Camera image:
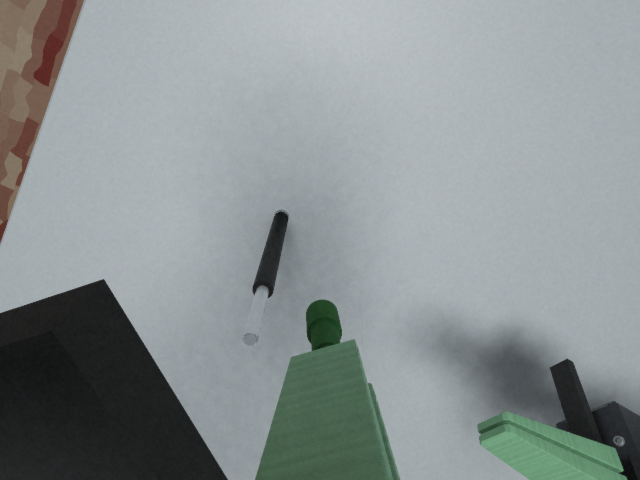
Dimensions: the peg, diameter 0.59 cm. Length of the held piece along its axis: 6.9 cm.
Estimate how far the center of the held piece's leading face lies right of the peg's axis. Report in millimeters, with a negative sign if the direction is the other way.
25.2

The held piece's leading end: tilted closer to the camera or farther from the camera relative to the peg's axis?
farther

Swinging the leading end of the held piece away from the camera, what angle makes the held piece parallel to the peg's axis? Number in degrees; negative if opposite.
-8

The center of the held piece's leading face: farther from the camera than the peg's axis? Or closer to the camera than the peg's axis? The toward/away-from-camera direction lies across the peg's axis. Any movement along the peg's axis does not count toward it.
closer

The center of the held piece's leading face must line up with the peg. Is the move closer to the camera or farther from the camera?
farther

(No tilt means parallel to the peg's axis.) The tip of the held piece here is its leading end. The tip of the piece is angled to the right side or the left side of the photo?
It is angled to the left side.

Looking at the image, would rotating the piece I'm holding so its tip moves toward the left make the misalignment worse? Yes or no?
Yes
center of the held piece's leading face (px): [321, 314]
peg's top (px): [250, 340]
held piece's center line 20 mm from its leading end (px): [325, 340]
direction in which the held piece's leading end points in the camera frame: [-0.05, -0.25, 0.97]
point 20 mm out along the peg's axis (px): [240, 376]
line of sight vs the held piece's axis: 25°
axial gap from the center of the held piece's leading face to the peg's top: 1.3 mm
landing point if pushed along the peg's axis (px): [321, 312]
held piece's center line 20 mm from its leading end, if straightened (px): [322, 348]
